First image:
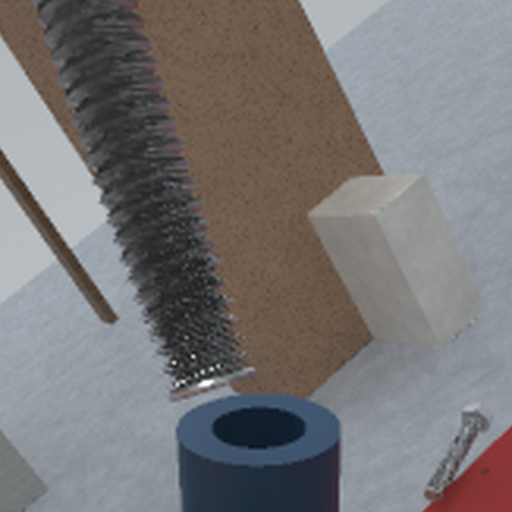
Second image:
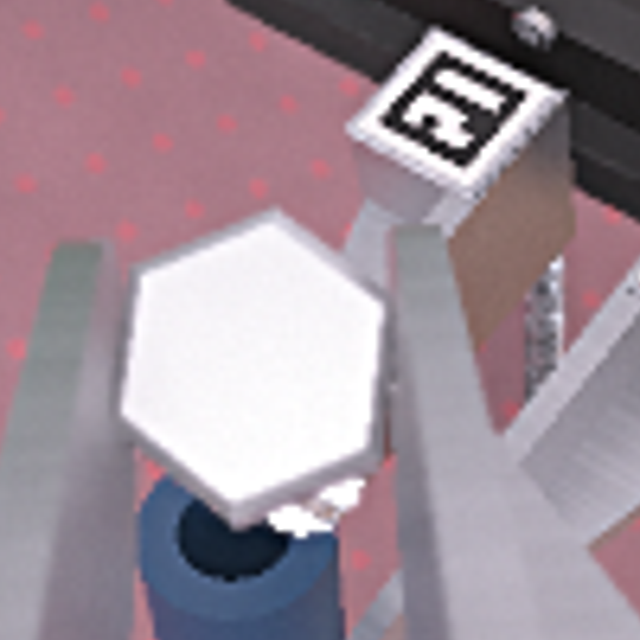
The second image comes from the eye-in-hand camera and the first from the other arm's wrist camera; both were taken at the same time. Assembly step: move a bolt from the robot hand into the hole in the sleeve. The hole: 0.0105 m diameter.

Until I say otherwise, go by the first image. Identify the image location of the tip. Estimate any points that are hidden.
[213, 389]

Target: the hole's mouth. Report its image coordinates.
[259, 427]

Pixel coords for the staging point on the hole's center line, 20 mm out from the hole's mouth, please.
[256, 246]

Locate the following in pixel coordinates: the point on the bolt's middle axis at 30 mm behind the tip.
[116, 95]

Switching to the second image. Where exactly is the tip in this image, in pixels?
[304, 476]

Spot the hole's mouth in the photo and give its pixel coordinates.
[234, 530]

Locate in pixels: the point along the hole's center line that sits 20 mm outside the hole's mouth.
[213, 399]

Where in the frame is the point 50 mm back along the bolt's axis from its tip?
[269, 399]

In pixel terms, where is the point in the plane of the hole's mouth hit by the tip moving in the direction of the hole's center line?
[308, 518]

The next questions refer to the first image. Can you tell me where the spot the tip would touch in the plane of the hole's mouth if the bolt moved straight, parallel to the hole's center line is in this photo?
[215, 447]

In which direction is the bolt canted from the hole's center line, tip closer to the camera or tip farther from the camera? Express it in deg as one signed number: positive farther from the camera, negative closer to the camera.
-23

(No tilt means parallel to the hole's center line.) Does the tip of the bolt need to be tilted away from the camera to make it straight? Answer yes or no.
yes

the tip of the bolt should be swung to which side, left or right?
left

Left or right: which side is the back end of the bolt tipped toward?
Left

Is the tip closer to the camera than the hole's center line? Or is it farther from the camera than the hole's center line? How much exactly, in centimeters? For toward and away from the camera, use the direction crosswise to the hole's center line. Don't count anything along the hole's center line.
closer, 0.47 cm

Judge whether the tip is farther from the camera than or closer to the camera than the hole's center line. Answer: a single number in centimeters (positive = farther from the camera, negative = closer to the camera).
-0.47
